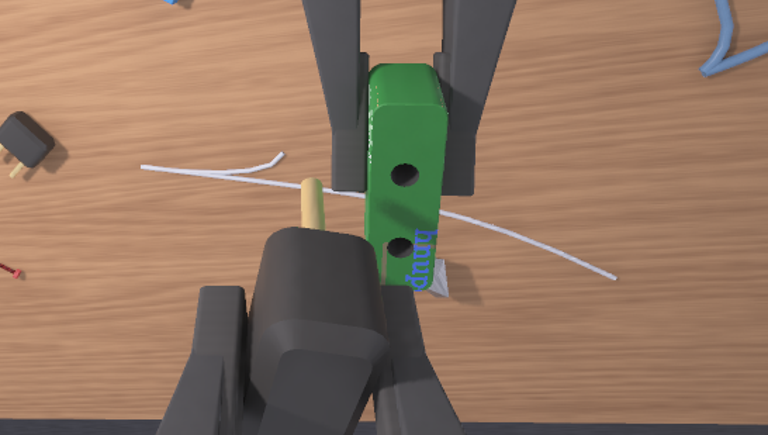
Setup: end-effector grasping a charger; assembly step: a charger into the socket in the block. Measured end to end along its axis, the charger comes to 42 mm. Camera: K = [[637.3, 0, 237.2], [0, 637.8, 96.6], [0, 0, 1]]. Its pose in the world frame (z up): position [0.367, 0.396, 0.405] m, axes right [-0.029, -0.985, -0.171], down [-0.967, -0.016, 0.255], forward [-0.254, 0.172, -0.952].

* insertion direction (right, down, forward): [0.15, -0.45, 0.88]

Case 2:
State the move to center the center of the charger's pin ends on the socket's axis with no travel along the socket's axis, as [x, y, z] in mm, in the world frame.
[-2.0, -20.8, -0.6]
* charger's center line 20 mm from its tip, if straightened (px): [295, 286]

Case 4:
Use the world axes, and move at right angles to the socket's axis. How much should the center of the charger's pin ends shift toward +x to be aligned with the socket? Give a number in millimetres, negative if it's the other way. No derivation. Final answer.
-2.0

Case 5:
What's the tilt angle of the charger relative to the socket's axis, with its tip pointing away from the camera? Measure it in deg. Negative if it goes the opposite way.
-7

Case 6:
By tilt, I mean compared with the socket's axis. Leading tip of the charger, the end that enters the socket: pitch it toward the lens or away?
Away
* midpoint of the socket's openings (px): [402, 212]

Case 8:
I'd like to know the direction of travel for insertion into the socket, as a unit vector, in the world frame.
[0.21, 0.01, -0.98]

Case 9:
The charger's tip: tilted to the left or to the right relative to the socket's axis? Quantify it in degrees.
left, 5°

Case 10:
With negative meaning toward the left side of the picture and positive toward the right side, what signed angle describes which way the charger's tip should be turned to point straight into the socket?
+5°
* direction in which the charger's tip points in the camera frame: [0.06, -0.55, 0.83]

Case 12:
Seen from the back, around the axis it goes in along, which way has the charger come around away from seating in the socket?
Clockwise
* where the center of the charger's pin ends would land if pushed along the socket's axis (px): [304, 200]

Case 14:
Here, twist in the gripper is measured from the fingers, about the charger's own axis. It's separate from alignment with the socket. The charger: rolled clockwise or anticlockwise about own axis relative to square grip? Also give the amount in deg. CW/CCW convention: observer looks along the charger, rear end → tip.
clockwise, 12°
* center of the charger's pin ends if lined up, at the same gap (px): [404, 230]

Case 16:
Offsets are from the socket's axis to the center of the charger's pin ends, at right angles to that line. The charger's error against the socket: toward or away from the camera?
Toward

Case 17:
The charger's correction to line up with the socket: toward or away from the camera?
Away
